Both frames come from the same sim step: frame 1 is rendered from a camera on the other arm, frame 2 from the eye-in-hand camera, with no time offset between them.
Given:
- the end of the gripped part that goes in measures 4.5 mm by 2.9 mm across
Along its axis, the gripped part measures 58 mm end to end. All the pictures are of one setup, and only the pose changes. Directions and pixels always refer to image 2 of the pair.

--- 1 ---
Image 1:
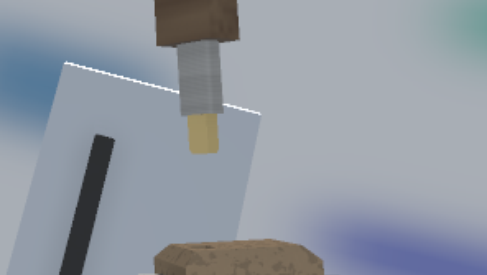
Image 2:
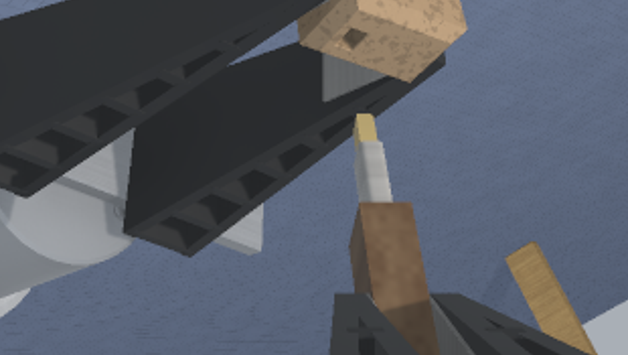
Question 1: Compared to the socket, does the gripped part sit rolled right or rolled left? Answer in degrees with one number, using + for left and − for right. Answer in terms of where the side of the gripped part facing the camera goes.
27
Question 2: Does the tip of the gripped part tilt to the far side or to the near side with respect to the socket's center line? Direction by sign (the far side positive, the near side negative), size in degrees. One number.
0
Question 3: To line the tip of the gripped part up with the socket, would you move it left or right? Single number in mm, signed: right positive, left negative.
0
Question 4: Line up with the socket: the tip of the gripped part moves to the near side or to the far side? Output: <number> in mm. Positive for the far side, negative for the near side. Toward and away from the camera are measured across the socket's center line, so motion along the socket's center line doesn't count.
-2
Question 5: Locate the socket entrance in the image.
(351, 39)
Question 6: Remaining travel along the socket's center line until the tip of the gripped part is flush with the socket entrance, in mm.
16 mm

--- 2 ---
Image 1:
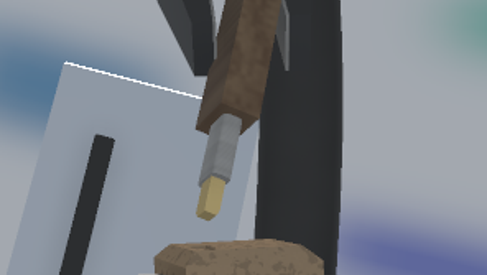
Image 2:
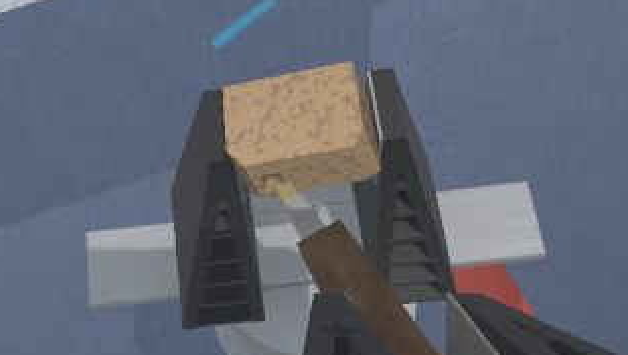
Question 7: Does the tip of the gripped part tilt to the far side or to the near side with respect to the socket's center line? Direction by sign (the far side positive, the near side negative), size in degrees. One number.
27
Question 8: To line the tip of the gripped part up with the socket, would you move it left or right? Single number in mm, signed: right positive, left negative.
-2
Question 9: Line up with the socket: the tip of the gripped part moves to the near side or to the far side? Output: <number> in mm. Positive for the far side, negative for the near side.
5
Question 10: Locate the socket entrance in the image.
(272, 181)
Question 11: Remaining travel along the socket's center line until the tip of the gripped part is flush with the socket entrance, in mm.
5 mm

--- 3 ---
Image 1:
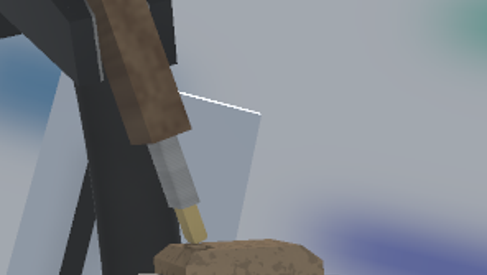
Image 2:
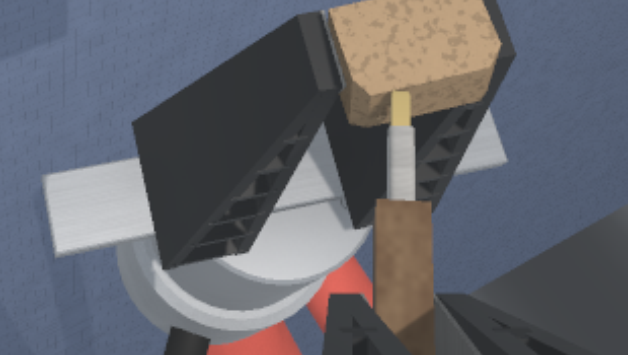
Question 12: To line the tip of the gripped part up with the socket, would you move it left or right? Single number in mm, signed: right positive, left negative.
-3
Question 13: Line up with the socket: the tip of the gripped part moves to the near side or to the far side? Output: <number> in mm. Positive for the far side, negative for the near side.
5
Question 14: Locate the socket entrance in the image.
(388, 109)
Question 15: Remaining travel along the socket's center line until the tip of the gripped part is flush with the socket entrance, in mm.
1 mm
